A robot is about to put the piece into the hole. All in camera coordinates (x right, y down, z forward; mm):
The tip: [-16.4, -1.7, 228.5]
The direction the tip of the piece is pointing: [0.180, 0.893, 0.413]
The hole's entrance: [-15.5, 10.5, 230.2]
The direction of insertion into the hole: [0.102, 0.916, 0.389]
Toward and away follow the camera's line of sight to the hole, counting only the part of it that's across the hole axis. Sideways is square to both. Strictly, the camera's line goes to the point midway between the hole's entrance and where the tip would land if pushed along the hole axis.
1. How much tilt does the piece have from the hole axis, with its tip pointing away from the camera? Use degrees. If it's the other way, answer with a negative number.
1.2

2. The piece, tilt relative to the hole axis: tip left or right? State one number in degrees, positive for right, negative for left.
4.7

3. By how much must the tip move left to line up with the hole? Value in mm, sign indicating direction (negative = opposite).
0.7

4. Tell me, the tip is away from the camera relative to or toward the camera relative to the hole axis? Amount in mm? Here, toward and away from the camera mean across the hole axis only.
away, 3.2 mm
